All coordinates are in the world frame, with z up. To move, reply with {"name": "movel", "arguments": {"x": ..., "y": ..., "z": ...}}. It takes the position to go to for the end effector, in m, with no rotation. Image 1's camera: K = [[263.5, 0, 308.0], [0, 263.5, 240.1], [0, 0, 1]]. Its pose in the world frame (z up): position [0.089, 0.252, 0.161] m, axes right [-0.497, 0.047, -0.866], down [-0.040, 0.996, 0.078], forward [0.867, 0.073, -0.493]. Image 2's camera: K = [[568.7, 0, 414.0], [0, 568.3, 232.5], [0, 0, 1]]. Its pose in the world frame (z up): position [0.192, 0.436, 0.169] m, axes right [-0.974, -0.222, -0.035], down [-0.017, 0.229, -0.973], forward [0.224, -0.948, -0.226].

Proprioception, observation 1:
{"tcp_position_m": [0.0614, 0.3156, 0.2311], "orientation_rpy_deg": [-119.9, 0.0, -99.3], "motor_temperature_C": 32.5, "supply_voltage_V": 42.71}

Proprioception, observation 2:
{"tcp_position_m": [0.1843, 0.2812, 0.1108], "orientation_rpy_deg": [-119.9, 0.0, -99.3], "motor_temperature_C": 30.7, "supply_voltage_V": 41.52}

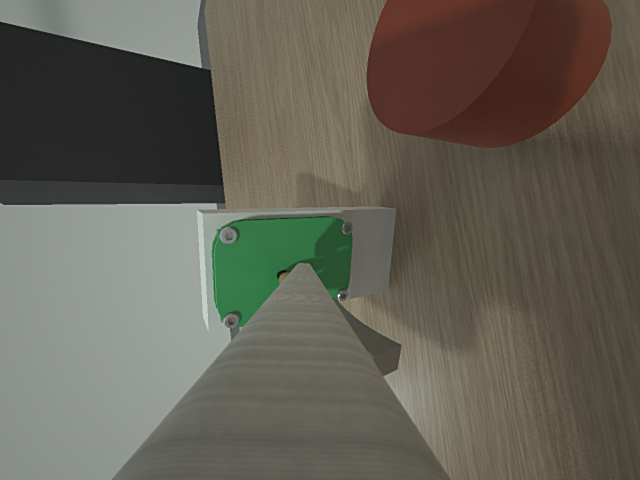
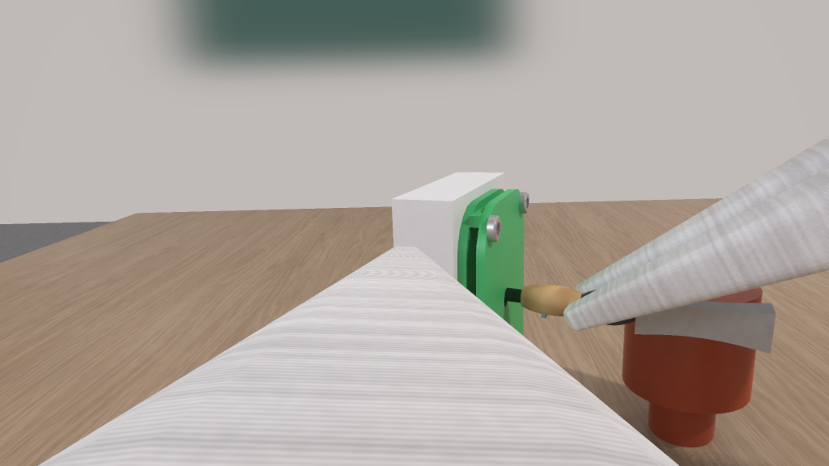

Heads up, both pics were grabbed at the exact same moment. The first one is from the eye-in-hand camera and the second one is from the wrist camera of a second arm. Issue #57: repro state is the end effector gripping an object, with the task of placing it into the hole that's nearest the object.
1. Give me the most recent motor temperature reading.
30.7 C
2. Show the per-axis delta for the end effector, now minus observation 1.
[0.1229, -0.0344, -0.1203]
